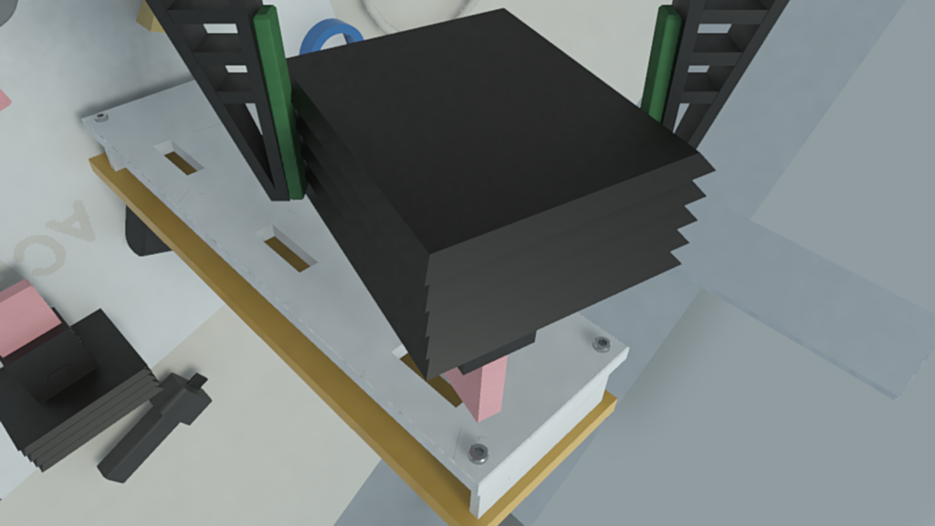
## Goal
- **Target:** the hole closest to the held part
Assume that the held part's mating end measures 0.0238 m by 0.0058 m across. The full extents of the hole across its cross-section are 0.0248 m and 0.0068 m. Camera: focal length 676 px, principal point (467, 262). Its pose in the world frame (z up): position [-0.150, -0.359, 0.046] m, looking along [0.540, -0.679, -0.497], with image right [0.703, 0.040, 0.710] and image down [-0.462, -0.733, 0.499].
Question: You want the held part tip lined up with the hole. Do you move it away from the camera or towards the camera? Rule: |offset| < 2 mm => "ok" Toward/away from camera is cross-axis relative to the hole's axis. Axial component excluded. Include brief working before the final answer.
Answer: Tip at (461, 380), hole at (431, 371)
Gap along the axis ≈ 15.9 mm
Pushed straight in, it lands at (459, 419)
Its miss has a component of 47.2 px towards the camera
Scale that way ≈ 3.25 px/mm
Offset = 47.2 / 3.25 = 14.5 mm
Answer: Away
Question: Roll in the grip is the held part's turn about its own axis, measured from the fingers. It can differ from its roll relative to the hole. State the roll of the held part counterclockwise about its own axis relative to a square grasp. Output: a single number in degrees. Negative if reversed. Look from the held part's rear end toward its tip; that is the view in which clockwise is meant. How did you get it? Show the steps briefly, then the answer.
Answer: Across its tip, its midline runs from (451, 385) to (472, 375)
Square in the fingers, that would run from (449, 379) to (473, 380)
So it's rolled about 30° counterclockwise
Answer: 30
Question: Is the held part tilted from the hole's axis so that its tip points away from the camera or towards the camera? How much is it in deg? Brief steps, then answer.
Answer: If it were straight, the held part would be seen about 37° from end-on
It's seen about 35° from end-on
Its rear end leans 37 - 35 = 2° towards the camera, so its tip points away from the camera
Answer: Away, 2°
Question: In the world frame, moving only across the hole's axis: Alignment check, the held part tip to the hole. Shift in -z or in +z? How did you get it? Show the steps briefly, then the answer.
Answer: Move right ≈ -7.4 mm, along [0.70, 0.00, 0.71]
Move away from the camera ≈ 14.5 mm, along [0.71, 0.00, -0.70]
z: -7.4 × 0.71 + 14.5 × -0.7 = -15.4 mm
Answer: -z
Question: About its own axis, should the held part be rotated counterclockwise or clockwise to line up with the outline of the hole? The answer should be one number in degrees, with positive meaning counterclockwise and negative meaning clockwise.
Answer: 15
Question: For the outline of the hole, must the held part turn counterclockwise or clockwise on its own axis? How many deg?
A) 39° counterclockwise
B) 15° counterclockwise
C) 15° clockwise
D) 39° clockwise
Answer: B
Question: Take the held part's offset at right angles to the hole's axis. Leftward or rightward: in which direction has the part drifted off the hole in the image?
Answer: Rightward
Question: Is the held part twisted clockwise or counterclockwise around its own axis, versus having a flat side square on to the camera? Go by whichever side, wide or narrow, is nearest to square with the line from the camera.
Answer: Counterclockwise
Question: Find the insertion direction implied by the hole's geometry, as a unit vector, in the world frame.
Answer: [0.00, -1.00, 0.00]
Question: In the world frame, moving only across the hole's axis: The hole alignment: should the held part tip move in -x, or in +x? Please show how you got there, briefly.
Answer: Move right ≈ -7.4 mm, along [0.70, 0.00, 0.71]
Move away from the camera ≈ 14.5 mm, along [0.71, 0.00, -0.70]
x: -7.4 × 0.7 + 14.5 × 0.71 = 5.1 mm
Answer: +x
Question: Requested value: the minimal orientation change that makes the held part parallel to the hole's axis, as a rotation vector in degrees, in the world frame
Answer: [-1, 0, -2]
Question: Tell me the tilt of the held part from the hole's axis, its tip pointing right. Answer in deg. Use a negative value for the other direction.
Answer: 0
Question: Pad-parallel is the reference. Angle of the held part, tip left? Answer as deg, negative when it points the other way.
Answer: 2
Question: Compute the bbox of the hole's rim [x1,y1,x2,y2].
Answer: [391, 338, 474, 408]
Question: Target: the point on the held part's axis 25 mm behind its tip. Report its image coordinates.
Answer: (465, 308)
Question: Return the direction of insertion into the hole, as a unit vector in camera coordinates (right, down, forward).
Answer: [-0.04, 0.73, 0.68]
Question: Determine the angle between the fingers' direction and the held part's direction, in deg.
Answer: 5°
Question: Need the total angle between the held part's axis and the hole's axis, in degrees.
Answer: 2°
